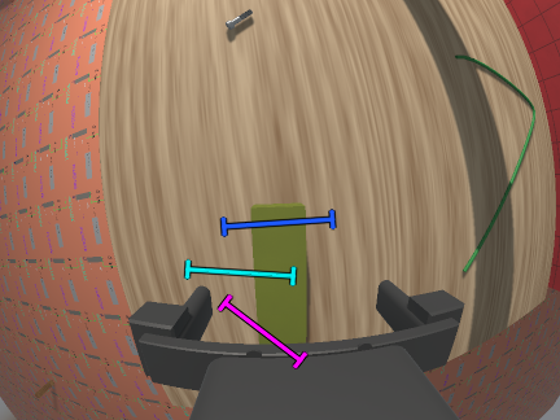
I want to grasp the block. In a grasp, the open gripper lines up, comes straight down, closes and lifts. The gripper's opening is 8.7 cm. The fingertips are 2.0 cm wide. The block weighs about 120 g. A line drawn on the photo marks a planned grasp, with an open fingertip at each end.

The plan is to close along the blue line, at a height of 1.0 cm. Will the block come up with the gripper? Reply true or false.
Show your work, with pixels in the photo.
Open fingertips: [224, 226] and [332, 219]
Way in: clear.
The fingers overlap it by 2.2 cm from their tips.
Width at the pads: 3.8 cm
Once gripped, the pads press on it head-on.
Weight: about 120 g
Center of mass: [280, 275], 4.1 cm horizontally from the middle of where it's gripped
The pads can hold that.
Answer: true
